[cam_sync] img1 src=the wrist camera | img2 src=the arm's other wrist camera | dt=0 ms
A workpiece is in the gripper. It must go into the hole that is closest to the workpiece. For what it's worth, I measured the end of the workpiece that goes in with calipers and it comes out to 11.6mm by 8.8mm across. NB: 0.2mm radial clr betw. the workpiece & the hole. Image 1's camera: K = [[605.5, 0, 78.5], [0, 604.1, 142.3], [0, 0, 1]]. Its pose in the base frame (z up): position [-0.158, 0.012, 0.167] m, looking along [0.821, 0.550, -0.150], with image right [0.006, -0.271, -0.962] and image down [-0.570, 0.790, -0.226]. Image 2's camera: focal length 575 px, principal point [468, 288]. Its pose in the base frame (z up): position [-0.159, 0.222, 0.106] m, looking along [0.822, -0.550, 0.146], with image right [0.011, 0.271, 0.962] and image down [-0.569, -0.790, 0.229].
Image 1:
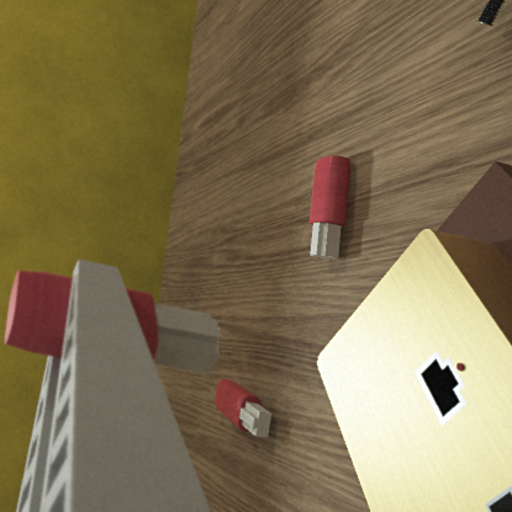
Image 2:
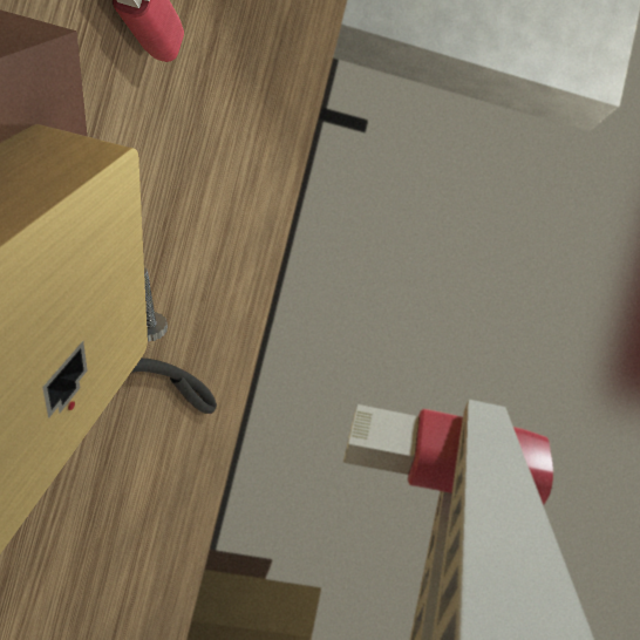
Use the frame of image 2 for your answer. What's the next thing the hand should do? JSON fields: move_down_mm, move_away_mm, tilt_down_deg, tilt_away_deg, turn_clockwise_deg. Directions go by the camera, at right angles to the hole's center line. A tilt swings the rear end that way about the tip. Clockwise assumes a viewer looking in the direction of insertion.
{"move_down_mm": 0.1, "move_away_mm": -0.1, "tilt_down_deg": 0, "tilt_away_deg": 0, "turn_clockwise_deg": 0}
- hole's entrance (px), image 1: [439, 387]
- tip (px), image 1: [209, 343]
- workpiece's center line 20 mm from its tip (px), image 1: [127, 327]
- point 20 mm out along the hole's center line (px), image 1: [366, 373]
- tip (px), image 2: [349, 432]
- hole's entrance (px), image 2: [66, 378]
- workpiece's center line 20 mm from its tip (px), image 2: [435, 449]
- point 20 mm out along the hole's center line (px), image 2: [164, 397]
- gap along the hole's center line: 60 mm
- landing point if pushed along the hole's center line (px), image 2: [66, 377]
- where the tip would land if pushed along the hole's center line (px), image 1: [439, 386]
